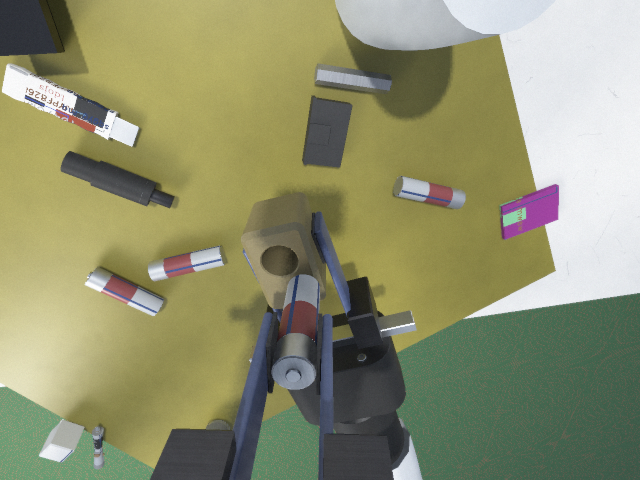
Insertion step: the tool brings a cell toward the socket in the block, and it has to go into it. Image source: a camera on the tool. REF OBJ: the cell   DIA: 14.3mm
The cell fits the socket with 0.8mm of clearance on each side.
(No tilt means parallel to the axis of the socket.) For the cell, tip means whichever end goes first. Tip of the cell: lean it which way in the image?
Left
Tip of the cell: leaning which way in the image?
Right
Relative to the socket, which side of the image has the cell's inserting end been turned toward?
Right
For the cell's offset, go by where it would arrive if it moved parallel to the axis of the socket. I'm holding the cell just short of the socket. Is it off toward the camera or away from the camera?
It's off away from the camera.
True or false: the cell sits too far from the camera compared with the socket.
True
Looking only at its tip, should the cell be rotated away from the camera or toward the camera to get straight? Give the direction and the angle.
Toward the camera, 7°
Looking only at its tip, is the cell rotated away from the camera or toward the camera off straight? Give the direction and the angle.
Away from the camera, 7°
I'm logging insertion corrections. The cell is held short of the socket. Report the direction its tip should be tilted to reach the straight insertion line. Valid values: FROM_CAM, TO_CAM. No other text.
TO_CAM
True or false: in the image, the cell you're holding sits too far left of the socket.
False
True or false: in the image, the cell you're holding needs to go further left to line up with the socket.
True
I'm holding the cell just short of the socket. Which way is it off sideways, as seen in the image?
Right.
